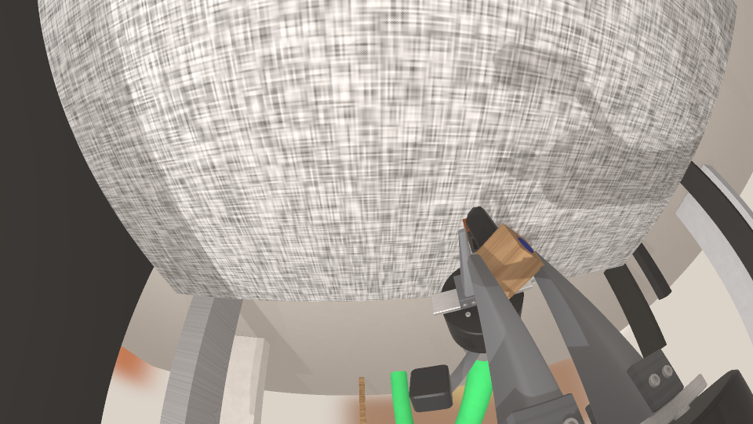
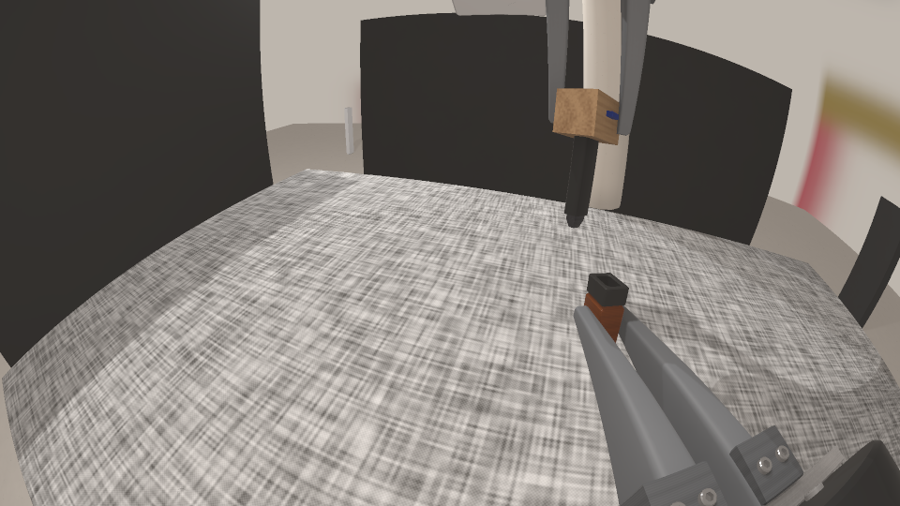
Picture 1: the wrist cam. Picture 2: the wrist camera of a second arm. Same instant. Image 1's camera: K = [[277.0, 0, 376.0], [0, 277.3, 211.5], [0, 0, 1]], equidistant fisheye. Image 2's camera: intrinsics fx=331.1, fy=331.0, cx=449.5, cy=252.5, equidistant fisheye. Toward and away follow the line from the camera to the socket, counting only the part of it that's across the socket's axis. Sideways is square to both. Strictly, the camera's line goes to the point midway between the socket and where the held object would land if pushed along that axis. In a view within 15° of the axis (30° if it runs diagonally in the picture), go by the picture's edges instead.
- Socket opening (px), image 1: (477, 243)
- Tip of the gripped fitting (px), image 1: (471, 211)
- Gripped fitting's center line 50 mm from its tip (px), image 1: (507, 268)
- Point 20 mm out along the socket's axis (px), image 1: (485, 263)
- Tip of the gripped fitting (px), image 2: (573, 226)
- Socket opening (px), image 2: (608, 280)
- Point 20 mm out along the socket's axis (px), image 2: (617, 223)
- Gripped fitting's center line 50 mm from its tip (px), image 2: (589, 109)
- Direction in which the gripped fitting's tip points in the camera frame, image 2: [-0.09, 0.95, 0.31]
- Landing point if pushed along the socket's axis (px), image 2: (571, 250)
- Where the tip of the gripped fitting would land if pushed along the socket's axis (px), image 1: (467, 202)
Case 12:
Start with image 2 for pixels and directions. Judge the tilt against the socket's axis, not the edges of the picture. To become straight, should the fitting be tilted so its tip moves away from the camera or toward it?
It should be tilted so its tip moves away from the camera.
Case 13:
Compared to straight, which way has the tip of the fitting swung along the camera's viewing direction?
Toward the camera
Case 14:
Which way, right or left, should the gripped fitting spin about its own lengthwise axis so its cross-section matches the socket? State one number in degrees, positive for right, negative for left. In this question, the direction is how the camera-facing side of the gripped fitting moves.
52.9
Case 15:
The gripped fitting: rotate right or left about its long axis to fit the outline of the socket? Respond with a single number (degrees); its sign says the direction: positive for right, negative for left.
52.9
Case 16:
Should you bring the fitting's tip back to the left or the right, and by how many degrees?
The right, 4.4°
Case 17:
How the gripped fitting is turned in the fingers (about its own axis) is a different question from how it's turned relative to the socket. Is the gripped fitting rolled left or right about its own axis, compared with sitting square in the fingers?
Left
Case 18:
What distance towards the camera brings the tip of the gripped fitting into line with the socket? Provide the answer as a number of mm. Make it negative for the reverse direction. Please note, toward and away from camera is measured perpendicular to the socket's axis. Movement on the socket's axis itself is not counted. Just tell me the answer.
29
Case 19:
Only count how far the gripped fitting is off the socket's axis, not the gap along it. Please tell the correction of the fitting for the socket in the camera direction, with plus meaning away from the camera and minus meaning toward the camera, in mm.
-29 mm
